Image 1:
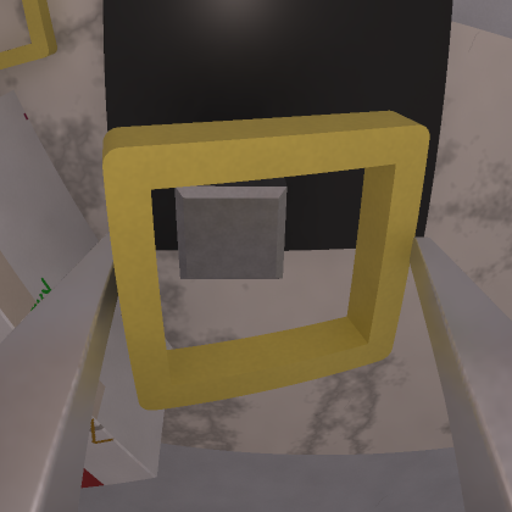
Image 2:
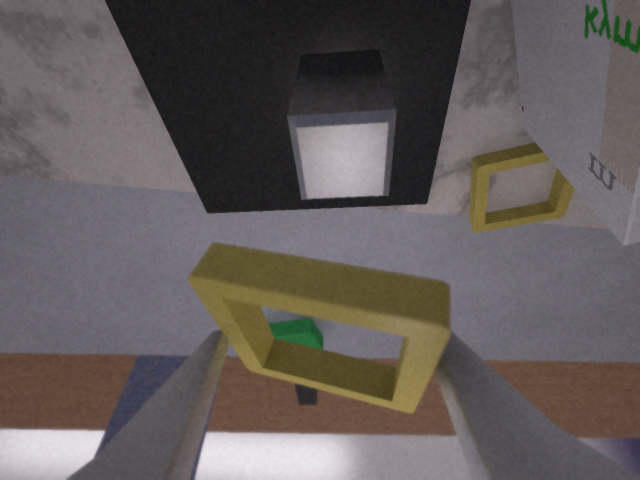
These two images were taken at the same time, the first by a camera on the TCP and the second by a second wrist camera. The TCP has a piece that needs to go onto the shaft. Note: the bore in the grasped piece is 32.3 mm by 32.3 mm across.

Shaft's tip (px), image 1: (231, 239)
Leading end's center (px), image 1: (261, 255)
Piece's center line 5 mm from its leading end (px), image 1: (272, 273)
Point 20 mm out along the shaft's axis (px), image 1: (231, 290)
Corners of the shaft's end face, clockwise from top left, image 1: (183, 197), (278, 198), (275, 276), (187, 276)
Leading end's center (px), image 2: (328, 321)
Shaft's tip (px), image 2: (343, 164)
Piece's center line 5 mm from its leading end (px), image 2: (321, 342)
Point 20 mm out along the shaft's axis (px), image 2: (345, 218)
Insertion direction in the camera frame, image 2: [0.01, -0.73, 0.68]
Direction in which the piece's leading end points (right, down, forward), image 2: [0.26, -0.71, 0.65]
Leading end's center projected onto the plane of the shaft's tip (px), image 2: (329, 214)
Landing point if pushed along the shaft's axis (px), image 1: (252, 171)

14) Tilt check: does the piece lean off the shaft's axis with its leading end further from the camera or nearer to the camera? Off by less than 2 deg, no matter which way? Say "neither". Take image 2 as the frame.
neither

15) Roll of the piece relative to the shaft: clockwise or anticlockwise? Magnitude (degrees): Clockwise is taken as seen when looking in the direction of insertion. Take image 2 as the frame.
0 deg

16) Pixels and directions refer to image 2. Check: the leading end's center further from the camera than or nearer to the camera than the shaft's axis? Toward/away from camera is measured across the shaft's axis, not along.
Further

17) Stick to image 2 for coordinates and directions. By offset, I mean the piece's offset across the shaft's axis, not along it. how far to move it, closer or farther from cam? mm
closer, 17.2 mm

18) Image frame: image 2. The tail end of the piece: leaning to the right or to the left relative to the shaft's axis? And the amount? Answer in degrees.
Left, 14 deg

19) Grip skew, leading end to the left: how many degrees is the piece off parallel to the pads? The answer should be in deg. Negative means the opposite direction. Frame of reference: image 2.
-18

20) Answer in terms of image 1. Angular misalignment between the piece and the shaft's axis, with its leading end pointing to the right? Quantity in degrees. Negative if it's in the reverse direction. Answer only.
-14

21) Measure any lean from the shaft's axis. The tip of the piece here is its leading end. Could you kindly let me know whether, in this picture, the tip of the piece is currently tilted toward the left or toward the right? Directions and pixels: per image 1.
The tip is tilted toward the left.

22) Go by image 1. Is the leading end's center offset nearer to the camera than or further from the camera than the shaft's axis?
Nearer
